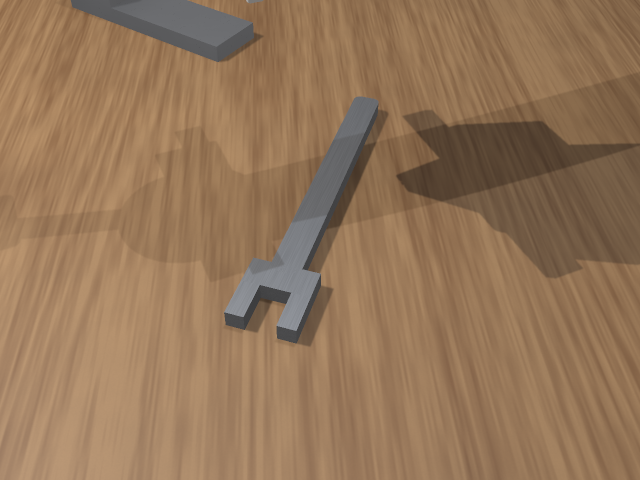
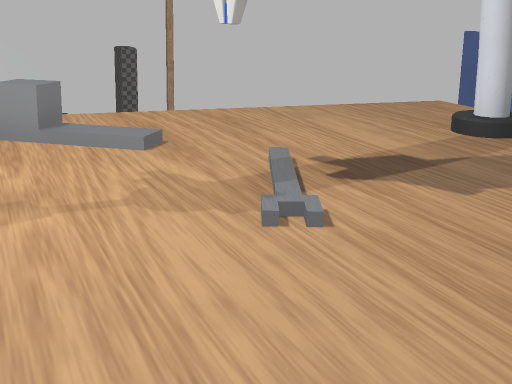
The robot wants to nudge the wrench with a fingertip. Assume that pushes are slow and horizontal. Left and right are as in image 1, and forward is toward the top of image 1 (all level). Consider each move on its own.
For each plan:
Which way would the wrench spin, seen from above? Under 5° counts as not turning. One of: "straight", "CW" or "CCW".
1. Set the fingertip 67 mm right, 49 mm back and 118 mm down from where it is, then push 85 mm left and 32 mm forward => CW
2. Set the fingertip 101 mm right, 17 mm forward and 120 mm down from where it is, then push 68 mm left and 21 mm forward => CCW
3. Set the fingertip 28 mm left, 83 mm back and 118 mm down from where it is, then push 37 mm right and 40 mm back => CCW
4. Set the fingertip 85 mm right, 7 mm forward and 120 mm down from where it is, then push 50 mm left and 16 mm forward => CCW
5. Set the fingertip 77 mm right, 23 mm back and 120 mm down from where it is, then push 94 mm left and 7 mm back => CCW
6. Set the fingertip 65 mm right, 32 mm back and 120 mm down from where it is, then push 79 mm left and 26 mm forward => CCW
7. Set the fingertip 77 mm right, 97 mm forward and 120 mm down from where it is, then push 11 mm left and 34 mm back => straight
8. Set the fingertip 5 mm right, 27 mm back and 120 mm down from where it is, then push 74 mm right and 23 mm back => CCW
